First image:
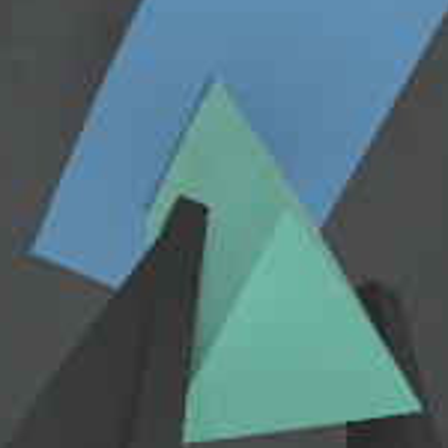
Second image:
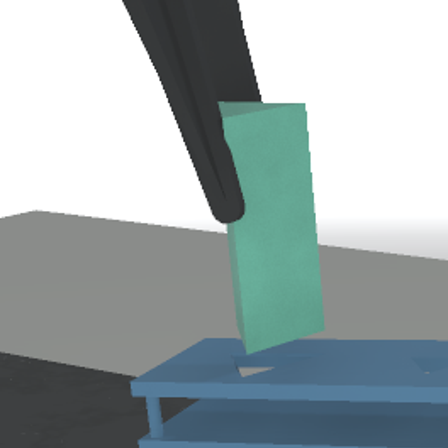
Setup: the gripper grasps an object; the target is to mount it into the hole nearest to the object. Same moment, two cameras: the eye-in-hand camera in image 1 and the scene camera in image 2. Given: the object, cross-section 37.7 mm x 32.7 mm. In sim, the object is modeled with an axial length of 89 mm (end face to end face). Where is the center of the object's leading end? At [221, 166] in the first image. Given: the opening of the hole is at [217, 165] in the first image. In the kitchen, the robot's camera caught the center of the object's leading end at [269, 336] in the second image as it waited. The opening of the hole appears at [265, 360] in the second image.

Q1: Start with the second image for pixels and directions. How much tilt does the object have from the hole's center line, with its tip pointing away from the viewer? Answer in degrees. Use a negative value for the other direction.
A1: +4.4

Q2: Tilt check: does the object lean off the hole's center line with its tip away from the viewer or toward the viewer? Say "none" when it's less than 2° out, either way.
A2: away

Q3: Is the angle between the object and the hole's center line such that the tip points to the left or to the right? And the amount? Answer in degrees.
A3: 0.5° left
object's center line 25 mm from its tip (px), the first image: [233, 200]
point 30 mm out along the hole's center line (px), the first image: [220, 206]
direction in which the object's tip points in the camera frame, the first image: [-0.20, -0.45, 0.87]
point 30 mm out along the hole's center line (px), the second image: [257, 286]
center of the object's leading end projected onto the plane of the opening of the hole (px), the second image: [272, 360]
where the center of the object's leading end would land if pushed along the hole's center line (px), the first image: [220, 154]

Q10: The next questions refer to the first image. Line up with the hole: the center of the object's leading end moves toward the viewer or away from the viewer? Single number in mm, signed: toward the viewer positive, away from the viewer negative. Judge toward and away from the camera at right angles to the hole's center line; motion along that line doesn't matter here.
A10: -2.7

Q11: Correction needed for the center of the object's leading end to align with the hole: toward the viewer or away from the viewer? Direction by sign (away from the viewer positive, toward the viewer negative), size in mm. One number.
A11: +2.7
